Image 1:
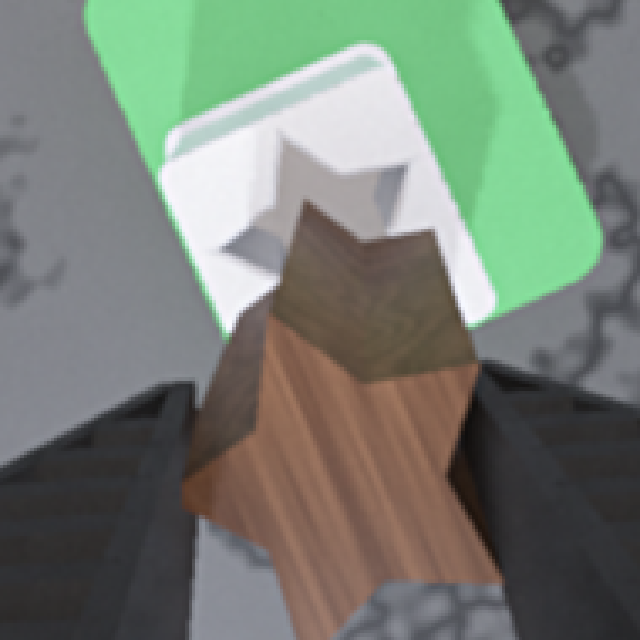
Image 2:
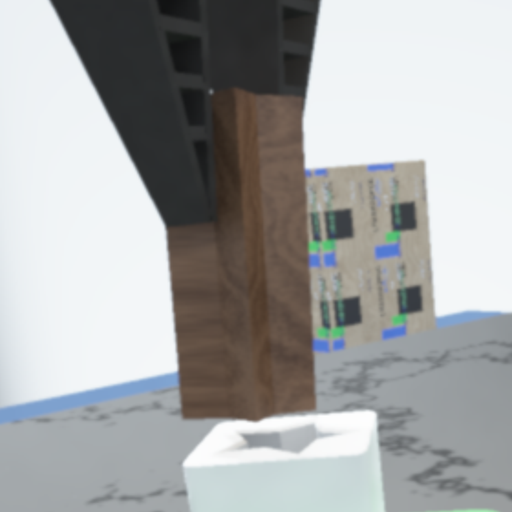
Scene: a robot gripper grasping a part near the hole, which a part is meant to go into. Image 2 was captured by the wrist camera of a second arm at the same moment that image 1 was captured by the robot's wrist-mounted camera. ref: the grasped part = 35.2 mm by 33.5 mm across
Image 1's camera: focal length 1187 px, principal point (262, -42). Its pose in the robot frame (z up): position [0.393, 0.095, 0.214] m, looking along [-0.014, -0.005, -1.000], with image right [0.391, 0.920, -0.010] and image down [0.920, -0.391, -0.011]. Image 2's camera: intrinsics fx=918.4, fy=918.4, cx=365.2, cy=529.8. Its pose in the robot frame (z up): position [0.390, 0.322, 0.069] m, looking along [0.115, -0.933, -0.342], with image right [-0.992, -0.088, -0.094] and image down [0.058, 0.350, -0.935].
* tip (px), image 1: (350, 301)
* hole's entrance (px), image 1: (327, 238)
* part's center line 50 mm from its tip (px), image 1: (346, 400)
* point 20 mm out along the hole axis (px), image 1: (333, 268)
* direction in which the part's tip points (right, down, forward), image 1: [0.08, 0.05, 1.00]
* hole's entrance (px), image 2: (285, 436)
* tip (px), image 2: (247, 411)
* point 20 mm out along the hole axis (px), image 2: (275, 361)
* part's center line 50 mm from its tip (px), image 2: (234, 213)
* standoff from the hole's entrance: 7.4 mm
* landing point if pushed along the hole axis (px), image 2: (251, 438)
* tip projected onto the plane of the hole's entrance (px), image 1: (347, 289)

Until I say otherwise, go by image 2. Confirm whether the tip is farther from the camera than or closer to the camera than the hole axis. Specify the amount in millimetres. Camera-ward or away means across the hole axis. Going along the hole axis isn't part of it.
farther, 2.3 mm

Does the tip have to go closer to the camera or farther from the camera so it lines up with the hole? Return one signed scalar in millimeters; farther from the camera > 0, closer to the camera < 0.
-2.3

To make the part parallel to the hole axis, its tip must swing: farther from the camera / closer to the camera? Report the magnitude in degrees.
farther, 2.2 degrees

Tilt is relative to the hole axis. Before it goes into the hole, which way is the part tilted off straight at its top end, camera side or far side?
Far side

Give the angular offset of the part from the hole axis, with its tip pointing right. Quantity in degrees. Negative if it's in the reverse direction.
-4.1

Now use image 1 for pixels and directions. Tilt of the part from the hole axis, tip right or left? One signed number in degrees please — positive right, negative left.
4.2
